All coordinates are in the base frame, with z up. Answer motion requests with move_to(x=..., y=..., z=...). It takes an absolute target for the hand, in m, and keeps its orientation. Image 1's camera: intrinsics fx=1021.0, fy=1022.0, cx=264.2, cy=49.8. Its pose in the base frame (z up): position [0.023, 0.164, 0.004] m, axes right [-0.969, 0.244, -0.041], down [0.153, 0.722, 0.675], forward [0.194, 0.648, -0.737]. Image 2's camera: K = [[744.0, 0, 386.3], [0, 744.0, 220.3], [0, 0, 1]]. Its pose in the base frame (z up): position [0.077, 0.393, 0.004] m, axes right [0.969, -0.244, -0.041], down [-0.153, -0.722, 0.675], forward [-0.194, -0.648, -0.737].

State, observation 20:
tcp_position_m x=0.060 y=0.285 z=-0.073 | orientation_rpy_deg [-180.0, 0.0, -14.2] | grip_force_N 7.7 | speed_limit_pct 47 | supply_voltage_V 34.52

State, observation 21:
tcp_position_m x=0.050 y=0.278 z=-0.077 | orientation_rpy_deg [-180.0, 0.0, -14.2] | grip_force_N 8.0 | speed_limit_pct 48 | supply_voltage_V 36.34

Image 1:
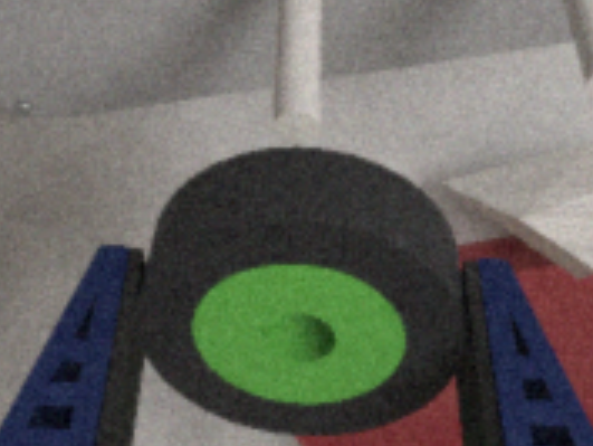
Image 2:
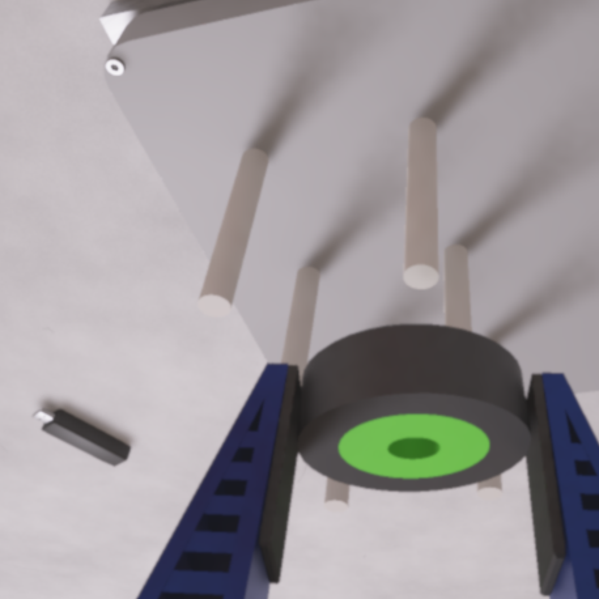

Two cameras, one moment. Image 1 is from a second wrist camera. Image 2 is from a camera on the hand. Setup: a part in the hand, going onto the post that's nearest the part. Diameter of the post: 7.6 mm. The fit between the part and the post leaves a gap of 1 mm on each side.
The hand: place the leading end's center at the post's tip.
move_to(x=0.052, y=0.279, z=-0.103)
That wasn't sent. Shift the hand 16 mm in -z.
move_to(x=0.050, y=0.278, z=-0.093)
